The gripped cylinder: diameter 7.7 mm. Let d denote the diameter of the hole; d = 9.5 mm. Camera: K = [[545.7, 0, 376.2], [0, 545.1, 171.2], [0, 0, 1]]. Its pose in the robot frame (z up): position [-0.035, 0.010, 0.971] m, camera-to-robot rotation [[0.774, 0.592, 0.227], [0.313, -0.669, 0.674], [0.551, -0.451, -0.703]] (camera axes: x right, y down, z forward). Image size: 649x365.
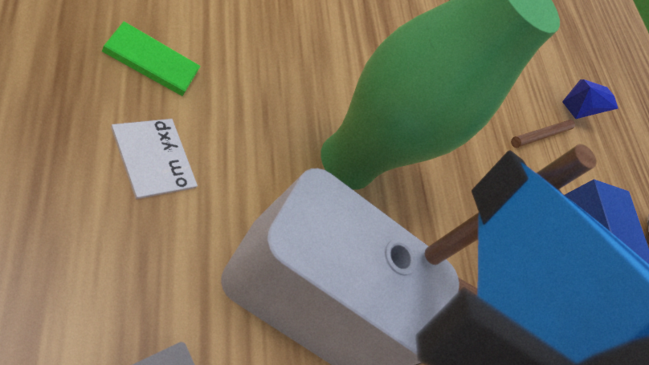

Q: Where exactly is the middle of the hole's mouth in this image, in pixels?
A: [402, 256]

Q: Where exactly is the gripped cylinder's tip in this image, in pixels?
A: [433, 255]

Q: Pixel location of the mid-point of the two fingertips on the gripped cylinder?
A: [514, 189]

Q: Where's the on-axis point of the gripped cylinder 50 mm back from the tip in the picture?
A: [517, 200]

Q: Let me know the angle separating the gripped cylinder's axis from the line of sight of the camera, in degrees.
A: 40°

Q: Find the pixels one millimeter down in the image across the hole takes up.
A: 2.7

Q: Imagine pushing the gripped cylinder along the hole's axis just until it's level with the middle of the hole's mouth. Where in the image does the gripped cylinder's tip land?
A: [427, 258]

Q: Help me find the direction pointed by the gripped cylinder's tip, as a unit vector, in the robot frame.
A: [0.09, 0.06, -0.99]

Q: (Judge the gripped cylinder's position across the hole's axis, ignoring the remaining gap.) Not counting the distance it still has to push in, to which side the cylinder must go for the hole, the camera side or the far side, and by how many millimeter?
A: To the camera side, 11.1 mm.

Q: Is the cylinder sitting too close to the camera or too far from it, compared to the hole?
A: Too far

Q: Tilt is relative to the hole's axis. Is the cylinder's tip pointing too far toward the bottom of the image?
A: Yes

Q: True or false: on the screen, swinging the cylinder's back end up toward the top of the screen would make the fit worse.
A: True

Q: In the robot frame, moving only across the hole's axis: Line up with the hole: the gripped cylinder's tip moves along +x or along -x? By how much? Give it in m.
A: -x, 0.0106 m

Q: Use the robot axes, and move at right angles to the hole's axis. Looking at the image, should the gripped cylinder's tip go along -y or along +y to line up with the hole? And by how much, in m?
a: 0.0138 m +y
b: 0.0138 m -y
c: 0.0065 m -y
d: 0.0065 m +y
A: c

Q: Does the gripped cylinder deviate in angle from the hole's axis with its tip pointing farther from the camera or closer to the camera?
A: Farther

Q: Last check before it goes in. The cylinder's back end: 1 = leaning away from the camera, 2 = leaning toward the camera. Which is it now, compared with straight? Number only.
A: 2

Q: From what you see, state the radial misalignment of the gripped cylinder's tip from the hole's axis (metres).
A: 0.0124 m
